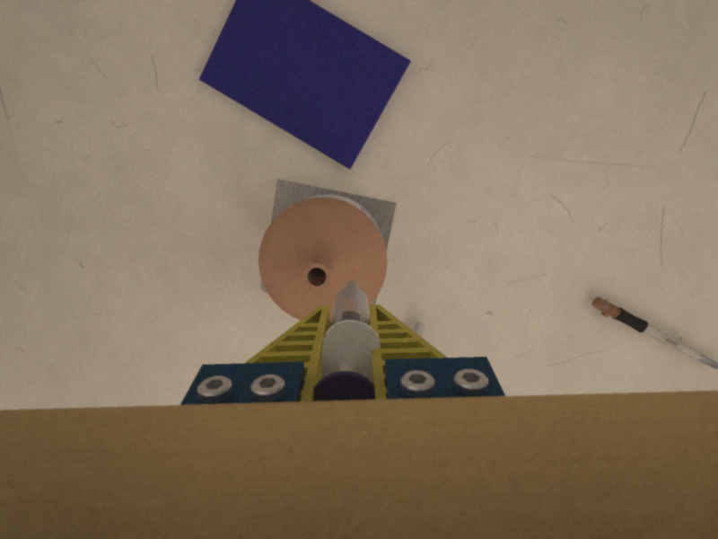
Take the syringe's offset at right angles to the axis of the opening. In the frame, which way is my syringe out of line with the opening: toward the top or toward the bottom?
top

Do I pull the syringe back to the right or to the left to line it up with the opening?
left

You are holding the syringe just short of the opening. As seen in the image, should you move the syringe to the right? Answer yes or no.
No

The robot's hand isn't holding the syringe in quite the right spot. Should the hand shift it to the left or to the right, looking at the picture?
It should shift it to the left.
